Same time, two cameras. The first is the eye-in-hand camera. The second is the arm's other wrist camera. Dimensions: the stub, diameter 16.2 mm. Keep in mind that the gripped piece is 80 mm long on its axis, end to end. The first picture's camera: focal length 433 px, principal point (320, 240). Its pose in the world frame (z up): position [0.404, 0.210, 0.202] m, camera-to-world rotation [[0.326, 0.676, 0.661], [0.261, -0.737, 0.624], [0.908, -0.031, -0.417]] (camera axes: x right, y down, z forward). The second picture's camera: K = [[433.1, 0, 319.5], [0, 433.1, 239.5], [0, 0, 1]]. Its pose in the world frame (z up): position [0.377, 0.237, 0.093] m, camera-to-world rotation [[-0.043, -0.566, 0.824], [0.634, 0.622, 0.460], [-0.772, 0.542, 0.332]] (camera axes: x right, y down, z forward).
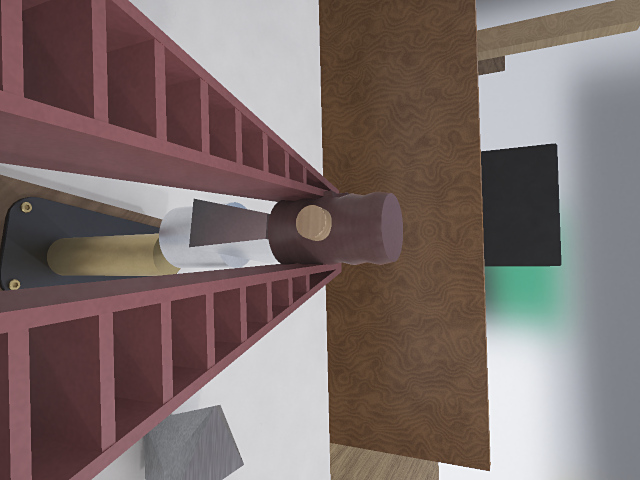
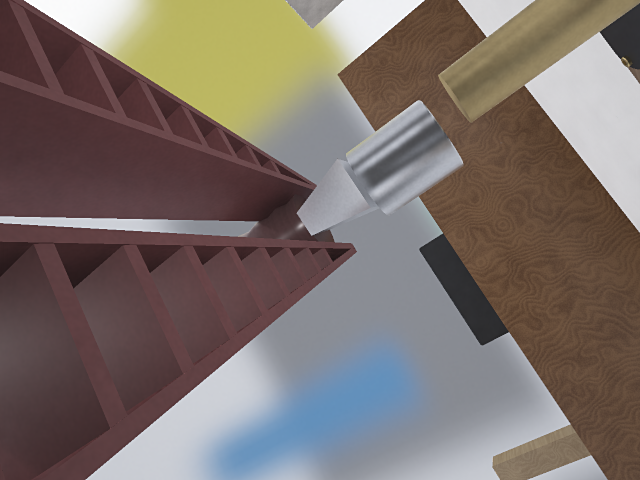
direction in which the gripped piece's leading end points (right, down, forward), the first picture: [-0.89, 0.03, 0.46]
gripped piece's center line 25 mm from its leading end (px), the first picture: (237, 235)
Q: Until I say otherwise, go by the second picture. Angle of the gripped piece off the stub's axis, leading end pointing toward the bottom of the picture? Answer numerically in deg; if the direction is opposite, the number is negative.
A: 1
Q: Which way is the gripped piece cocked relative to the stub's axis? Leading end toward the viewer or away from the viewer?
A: away
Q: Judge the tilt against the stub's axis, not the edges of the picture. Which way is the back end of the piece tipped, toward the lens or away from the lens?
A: Toward the lens
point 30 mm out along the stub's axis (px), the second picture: (367, 163)
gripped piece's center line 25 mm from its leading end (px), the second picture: (367, 184)
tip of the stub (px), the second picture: (454, 99)
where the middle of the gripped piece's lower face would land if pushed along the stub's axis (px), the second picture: (466, 114)
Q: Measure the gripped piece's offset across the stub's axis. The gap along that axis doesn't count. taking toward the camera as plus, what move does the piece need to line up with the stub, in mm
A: -3.3 mm
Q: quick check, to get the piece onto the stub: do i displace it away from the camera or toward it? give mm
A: away from the camera, 3.3 mm
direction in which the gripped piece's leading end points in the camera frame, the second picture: [0.79, -0.54, -0.28]
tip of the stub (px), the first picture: (169, 254)
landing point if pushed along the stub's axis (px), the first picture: (165, 238)
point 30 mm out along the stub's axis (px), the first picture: (235, 253)
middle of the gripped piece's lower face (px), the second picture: (441, 132)
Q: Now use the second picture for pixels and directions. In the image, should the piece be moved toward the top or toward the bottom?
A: Top
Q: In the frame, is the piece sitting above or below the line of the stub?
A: Below
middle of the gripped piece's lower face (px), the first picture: (182, 237)
